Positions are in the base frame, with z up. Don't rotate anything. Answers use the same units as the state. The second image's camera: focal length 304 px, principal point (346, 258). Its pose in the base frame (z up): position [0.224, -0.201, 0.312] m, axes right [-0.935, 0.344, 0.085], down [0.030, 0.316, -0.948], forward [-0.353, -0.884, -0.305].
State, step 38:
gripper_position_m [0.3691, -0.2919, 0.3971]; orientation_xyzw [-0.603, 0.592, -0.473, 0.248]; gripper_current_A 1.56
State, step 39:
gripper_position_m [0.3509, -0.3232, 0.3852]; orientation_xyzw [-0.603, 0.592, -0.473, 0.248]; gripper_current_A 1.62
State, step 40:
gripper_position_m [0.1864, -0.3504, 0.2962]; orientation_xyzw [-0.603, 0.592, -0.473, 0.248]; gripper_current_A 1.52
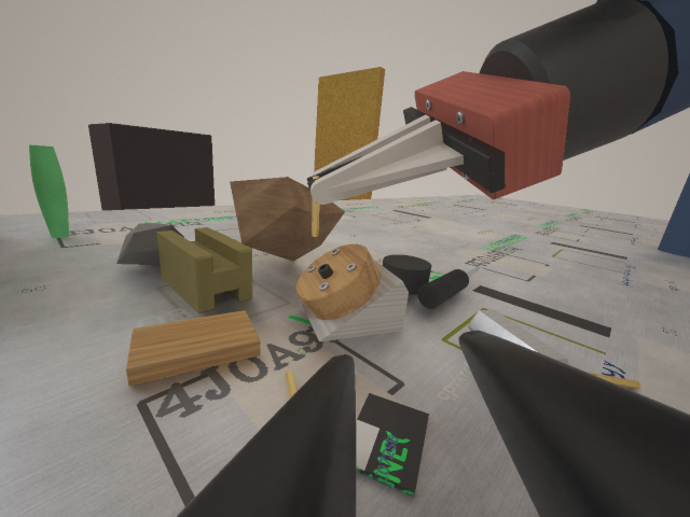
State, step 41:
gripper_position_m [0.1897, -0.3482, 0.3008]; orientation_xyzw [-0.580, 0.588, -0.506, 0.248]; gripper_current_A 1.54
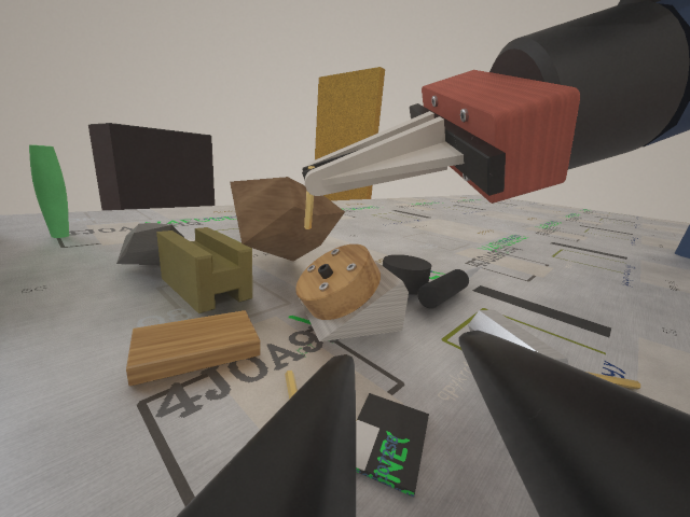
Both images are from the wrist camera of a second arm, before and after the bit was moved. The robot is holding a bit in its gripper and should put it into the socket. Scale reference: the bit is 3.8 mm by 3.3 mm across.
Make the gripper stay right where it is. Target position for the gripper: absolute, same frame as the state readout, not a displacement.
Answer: [0.1897, -0.3482, 0.3008]
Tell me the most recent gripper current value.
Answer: 1.54 A
